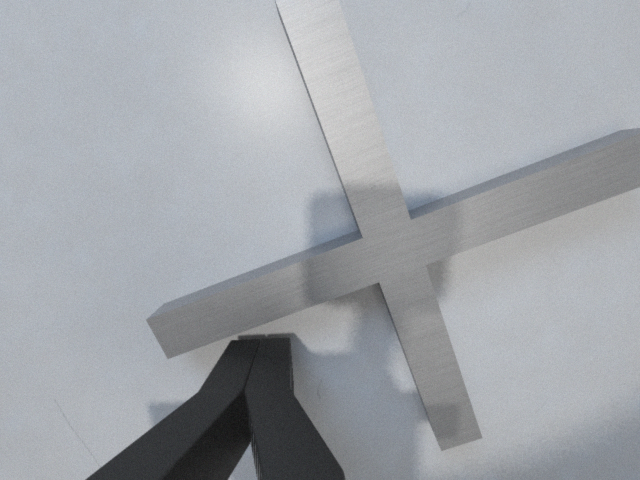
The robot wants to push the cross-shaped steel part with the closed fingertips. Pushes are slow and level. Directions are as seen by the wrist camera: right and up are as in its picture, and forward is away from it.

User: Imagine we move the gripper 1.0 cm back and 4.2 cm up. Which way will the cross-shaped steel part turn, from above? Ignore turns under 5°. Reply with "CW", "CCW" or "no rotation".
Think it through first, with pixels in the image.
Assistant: The push goes from [262, 362] to [256, 237].
In the image, it goes mostly up.
The center of mass is at [390, 246].
The push's line passes left of the center of mass.
Pushing up, left of the center of mass, turns it clockwise.
Answer: CW
